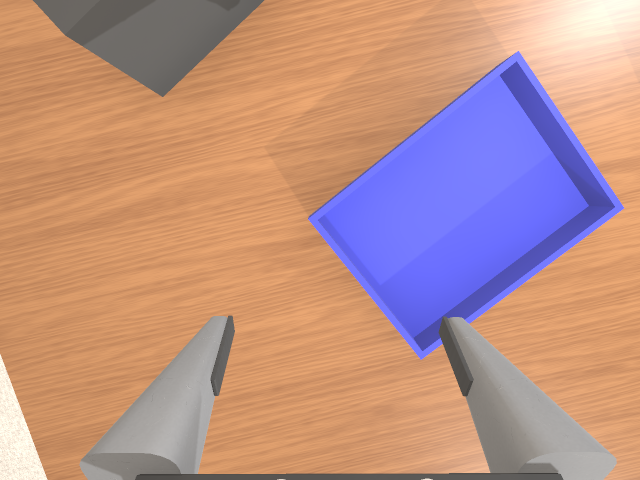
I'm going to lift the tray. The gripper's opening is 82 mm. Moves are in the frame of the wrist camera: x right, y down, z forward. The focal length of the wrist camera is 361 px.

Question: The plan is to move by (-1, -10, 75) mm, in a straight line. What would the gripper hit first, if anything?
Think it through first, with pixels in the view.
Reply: Path of the gripper's tip: (337, 323) to (329, 278)
Height above the table: 101 mm to 26 mm
Nothing is in the way.
Answer: Nothing
